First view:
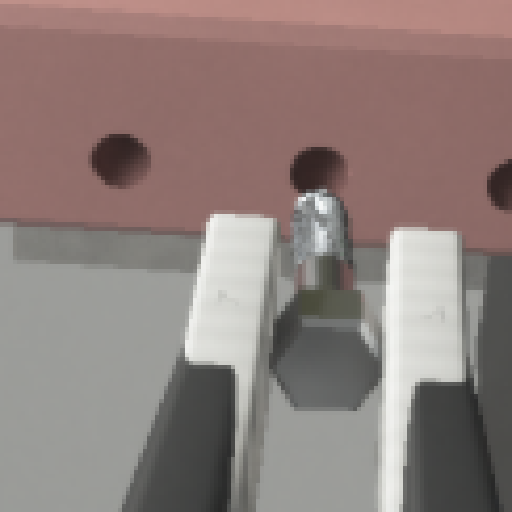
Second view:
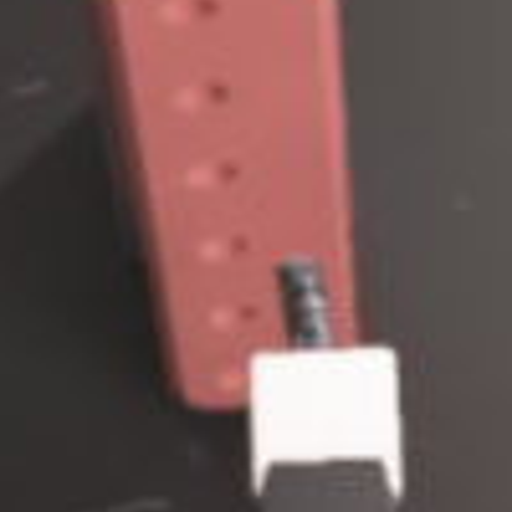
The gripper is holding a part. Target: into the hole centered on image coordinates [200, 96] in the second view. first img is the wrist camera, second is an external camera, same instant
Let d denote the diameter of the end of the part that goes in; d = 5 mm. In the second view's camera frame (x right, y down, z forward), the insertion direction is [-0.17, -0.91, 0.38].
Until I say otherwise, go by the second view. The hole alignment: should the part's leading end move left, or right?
left
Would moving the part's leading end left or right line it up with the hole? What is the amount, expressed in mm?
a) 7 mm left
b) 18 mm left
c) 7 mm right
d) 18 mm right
a
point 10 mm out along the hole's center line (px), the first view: (317, 222)
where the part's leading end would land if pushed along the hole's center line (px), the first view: (325, 109)
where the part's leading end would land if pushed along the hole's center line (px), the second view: (264, 86)
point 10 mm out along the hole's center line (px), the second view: (214, 177)
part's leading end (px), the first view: (320, 215)
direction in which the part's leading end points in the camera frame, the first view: [-0.05, -0.34, 0.94]
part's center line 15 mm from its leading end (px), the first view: (325, 309)
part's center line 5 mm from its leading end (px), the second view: (304, 308)
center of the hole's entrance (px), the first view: (319, 173)
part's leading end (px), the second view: (296, 265)
